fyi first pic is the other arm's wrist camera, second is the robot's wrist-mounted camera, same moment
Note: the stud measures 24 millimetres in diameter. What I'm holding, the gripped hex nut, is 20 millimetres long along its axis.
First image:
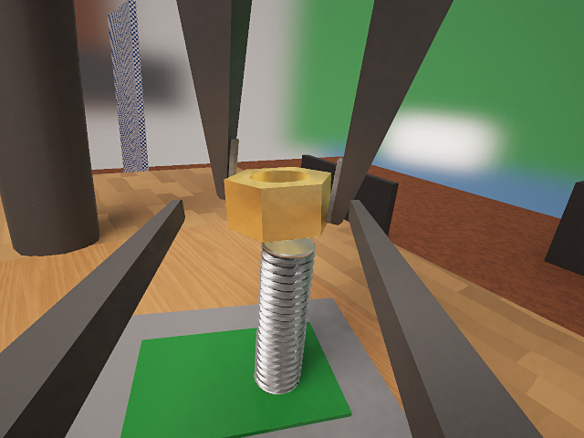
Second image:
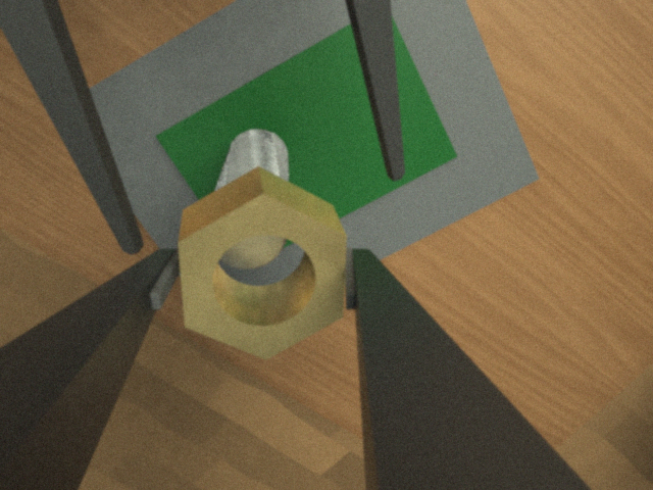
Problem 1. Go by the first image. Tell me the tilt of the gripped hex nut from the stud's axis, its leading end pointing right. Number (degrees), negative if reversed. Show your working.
Leading end at [280, 223]
20 mm back along its center line: [279, 176]
If it were straight, that would be at [284, 177]
The difference has a component of 4.7 px left
At about 2.48 px/mm, that's 4.7 / 2.48 = 1.9 mm
Its tail end leans asin(1.9 / 20) = 5° that way, so its leading end points right
Answer: 5
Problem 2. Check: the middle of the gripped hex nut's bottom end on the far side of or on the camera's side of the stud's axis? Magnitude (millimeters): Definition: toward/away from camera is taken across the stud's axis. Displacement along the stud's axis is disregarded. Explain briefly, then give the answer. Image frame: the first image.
The first image: leading end at [280, 223], stud at [288, 242]
The second image: leading end at [259, 245], stud at [245, 232]
Let g be the gap along the axis, d the offset away from the first image's camera, and s the offset to the right in the first image
s ≈ -4.1 mm
In the first image it looks 7.7 mm out along the axis: 0.9 g + 0.43 d + 0.01 s = 7.7
In the second image it looks 2.7 mm out along the axis: 0.39 g + 0.83 d + 0.39 s = 2.7
Solving: g = 7.9 mm, d = 1.5 mm
Answer: 1.5 mm to the far side
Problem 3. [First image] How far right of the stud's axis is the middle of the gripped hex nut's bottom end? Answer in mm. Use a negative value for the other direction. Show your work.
Leading end at [280, 223], stud at [288, 242]
Gap along the axis ≈ 7.9 mm
Pushed straight on, it lands at [279, 240]
Its miss has a component of 9.5 px left
Scale that way ≈ 2.32 px/mm
Offset = 9.5 / 2.32 = 4.1 mm
Answer: -4.1
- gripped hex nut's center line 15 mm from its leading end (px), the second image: [263, 271]
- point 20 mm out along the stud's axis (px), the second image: [240, 264]
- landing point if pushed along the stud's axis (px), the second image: [261, 234]
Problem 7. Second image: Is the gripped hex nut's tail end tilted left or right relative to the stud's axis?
right
